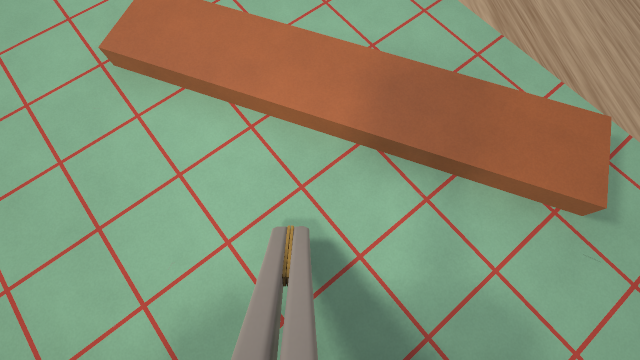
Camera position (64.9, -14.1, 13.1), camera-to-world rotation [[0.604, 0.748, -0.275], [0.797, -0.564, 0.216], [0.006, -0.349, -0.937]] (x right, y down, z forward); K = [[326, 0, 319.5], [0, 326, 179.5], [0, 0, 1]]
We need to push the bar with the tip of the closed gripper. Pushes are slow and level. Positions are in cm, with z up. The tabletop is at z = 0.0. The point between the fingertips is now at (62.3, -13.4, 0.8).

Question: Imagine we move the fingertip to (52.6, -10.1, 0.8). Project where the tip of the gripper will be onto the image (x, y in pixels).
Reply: (230, 31)

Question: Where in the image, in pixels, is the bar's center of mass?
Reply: (343, 89)

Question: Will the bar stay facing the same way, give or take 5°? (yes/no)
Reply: no

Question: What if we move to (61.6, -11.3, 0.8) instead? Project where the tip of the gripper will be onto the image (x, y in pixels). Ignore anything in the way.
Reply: (325, 184)
